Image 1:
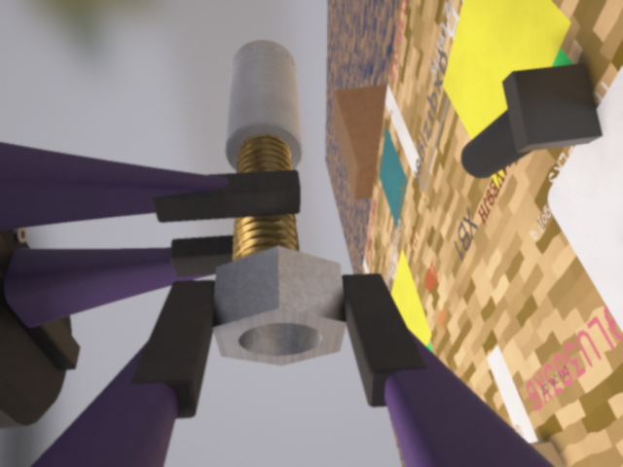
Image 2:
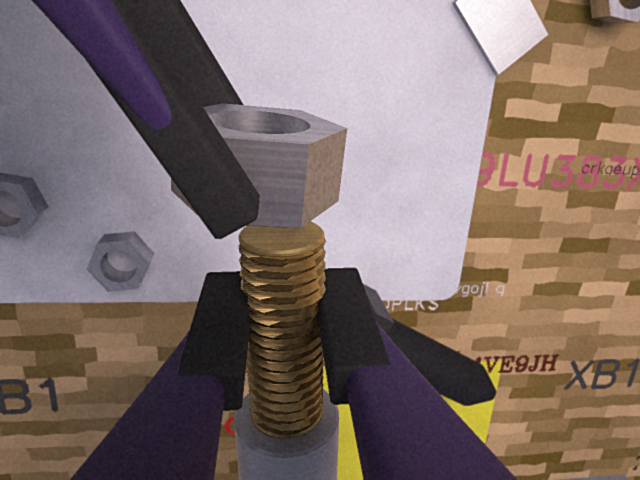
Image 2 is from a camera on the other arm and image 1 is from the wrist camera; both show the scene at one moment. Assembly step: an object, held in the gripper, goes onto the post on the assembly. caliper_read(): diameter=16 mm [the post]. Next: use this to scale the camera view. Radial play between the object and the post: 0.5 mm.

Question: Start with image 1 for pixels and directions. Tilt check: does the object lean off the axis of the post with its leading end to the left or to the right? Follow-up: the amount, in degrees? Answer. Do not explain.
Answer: 0 degrees

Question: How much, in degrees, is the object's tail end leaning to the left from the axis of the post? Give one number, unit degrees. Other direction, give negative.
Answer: 0

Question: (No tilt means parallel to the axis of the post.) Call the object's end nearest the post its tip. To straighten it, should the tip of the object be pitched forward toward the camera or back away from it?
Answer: The tip should be pitched back away from the camera.

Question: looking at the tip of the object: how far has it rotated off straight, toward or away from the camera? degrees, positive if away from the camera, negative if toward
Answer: -5°

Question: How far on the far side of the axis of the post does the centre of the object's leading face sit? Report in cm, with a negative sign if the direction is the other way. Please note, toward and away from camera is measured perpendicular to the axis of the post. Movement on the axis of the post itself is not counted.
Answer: -0.44

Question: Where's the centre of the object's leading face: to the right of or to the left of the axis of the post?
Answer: Right
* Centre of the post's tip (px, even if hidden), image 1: [265, 273]
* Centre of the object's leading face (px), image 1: [279, 282]
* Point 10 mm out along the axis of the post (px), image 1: [266, 310]
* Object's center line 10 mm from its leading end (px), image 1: [280, 324]
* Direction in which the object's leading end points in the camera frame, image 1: [-0.06, -0.82, 0.57]
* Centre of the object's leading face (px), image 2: [256, 197]
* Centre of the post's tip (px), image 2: [281, 232]
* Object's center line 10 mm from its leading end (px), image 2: [258, 142]
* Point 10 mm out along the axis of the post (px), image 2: [280, 178]
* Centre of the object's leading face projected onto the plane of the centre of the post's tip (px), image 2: [257, 226]
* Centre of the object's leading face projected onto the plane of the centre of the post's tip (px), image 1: [278, 261]
